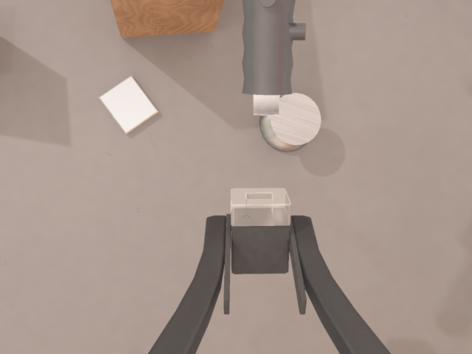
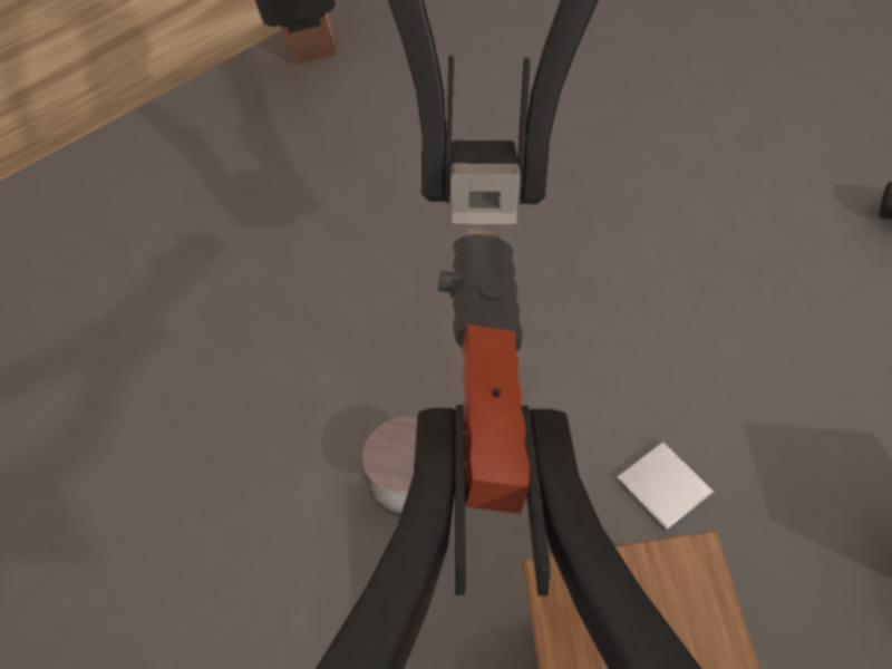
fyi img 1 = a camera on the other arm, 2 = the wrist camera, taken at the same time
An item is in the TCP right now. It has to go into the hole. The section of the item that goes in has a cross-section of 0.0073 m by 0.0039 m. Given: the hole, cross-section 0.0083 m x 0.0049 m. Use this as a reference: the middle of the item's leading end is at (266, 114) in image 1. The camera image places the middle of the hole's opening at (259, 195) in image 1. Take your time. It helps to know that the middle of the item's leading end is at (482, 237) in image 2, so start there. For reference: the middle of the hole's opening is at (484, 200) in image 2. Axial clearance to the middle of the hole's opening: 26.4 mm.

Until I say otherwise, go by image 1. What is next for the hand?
Roll the item 9° counterclockwise, as seen from its back end. Move the item 1.7 mm left and 3.0 mm to the far side. Then push it straight in.

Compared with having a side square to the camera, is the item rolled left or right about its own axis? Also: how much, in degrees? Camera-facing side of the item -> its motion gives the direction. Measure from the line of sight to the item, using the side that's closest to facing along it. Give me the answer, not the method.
left, 4°

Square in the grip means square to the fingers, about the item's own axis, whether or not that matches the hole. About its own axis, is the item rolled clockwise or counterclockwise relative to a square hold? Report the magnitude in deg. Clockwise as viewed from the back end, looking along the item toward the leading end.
clockwise, 9°

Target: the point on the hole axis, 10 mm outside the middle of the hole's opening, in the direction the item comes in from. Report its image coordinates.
(260, 165)

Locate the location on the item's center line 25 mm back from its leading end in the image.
(268, 22)

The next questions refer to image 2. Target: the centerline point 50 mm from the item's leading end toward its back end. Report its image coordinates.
(489, 364)

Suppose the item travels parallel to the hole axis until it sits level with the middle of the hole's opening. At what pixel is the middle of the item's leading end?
(479, 189)

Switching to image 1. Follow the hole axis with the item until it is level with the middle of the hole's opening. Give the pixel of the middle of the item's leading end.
(264, 199)

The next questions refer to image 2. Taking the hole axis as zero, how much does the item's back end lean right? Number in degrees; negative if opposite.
0
